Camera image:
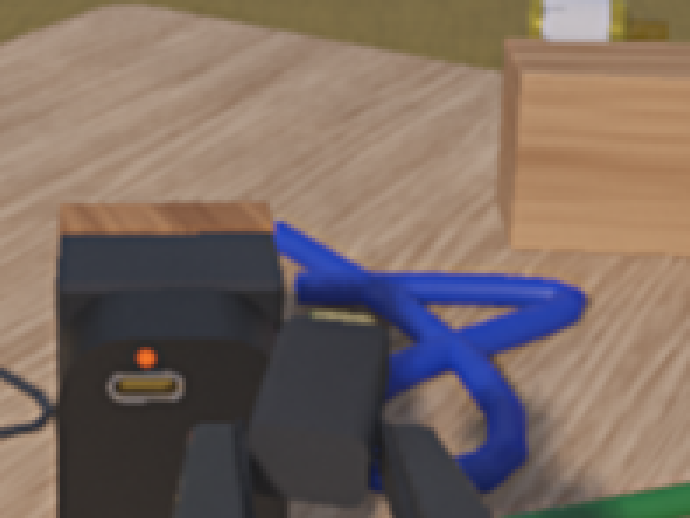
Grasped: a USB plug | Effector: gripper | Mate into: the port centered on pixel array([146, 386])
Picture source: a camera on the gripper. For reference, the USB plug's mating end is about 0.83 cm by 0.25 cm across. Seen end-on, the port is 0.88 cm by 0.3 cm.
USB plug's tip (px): [342, 322]
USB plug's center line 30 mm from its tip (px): [308, 458]
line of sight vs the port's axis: 30 degrees
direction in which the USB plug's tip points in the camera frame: [0.24, -0.23, 0.94]
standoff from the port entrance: 12.5 mm
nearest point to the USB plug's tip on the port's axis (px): [147, 440]
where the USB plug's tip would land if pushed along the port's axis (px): [328, 275]
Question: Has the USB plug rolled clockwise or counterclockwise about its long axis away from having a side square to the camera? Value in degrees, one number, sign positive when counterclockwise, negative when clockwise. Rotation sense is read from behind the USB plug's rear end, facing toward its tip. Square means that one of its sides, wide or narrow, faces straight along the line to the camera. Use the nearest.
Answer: 11
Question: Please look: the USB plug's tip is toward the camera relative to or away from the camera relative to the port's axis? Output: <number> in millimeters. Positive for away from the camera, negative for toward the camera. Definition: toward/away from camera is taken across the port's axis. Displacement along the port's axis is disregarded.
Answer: -11.7
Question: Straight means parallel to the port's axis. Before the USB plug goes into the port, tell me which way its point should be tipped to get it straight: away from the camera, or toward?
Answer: Toward
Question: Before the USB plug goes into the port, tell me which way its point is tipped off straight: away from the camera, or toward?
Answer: Away
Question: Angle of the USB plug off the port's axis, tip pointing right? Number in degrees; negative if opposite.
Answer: 15
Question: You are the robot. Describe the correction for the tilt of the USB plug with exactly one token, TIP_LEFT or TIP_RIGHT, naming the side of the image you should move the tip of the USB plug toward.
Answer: TIP_LEFT
